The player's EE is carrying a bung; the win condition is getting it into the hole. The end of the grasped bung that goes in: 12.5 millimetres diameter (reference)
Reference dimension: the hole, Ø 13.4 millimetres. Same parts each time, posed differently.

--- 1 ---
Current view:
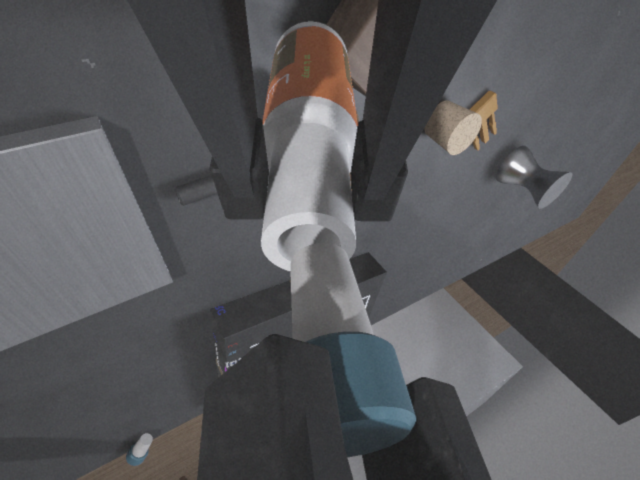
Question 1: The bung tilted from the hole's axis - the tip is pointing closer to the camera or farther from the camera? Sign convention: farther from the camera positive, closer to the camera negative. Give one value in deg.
4.4

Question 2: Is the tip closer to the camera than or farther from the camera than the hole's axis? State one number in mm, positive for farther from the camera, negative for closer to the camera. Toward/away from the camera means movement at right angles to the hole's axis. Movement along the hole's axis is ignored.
-4
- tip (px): [319, 263]
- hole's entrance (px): [308, 246]

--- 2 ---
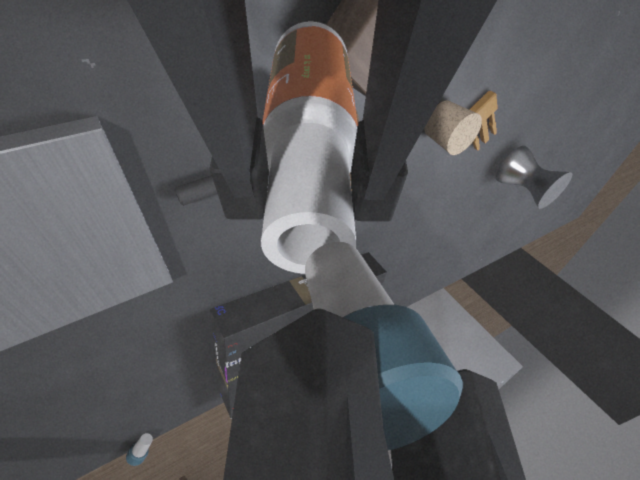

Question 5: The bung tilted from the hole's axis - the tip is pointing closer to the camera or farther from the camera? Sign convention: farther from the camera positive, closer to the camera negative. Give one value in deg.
15.4

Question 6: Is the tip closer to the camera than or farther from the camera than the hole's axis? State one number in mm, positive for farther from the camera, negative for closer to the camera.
-3
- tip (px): [333, 265]
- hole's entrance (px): [308, 246]

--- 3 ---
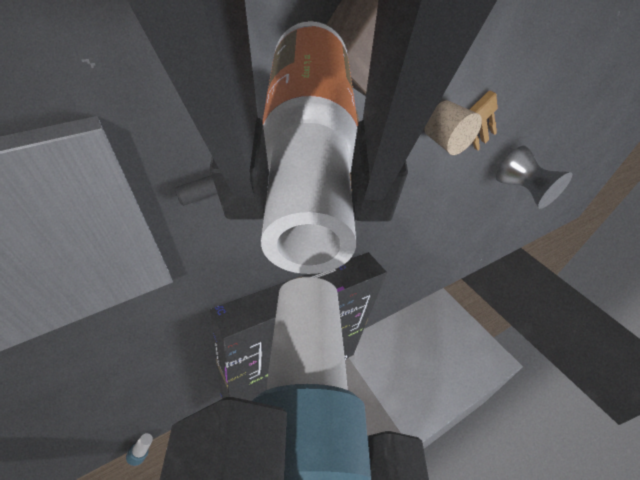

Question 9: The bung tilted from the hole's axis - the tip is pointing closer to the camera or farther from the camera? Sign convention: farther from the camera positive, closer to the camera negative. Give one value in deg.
0.0

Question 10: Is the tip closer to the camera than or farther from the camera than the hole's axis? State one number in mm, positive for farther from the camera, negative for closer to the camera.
0
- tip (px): [308, 294]
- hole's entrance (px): [308, 246]

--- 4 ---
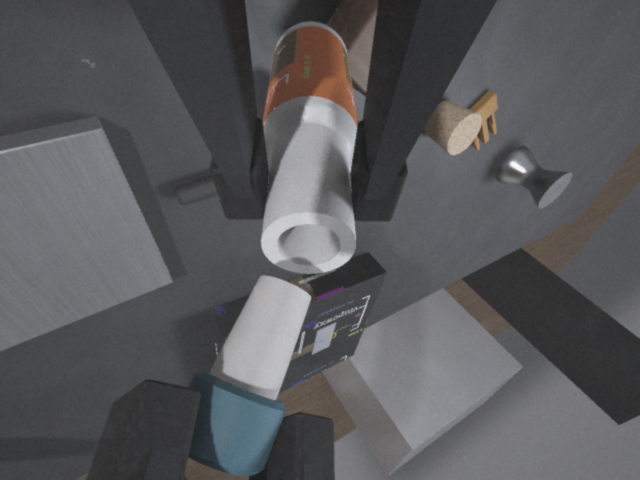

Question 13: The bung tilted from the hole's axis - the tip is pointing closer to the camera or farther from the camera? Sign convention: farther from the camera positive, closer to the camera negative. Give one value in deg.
-19.3

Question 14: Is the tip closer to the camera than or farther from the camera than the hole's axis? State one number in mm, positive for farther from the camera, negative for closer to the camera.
2
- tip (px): [285, 288]
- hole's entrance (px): [308, 246]

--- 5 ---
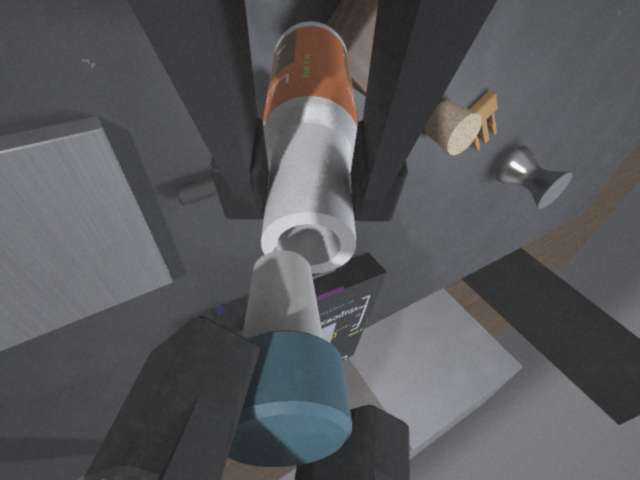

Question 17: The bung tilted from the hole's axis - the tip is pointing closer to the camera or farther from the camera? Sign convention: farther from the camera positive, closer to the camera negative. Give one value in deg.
10.6

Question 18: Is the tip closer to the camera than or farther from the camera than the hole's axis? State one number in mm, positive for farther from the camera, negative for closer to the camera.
-2
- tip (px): [282, 272]
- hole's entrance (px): [308, 246]

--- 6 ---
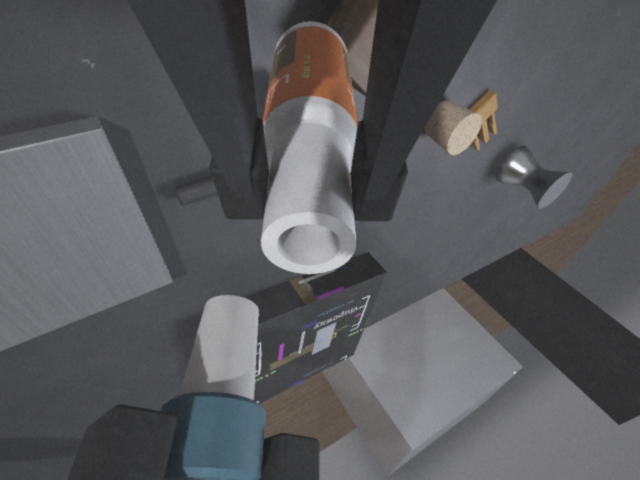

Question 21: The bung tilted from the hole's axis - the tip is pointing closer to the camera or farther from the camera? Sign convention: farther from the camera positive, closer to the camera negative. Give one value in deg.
0.0

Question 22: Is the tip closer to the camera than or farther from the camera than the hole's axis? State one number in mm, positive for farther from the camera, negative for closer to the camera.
11
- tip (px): [232, 309]
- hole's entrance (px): [308, 246]

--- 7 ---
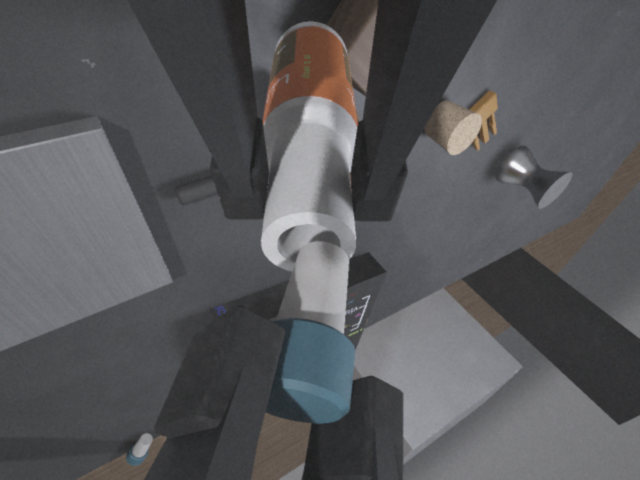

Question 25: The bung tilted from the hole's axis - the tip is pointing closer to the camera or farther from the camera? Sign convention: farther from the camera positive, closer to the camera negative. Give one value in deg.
1.8

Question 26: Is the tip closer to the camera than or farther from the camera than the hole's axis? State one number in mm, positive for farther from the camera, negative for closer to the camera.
3
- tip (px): [323, 259]
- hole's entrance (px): [308, 246]

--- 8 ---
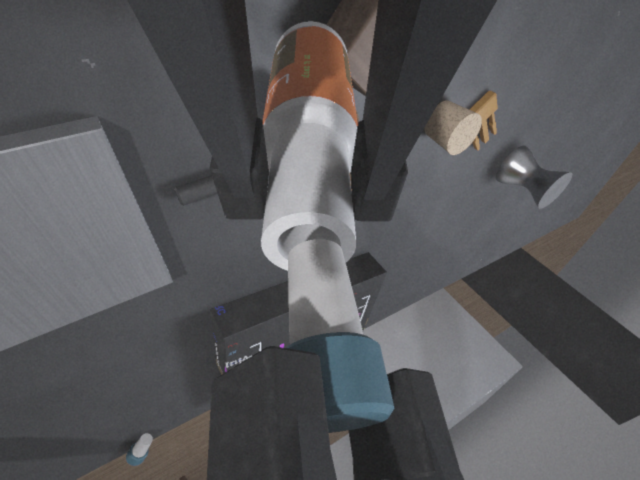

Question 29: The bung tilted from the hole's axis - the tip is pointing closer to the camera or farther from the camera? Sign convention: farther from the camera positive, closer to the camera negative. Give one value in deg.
-4.3

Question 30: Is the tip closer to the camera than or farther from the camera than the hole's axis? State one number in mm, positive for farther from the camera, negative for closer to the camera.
-2
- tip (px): [315, 255]
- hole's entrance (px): [308, 246]
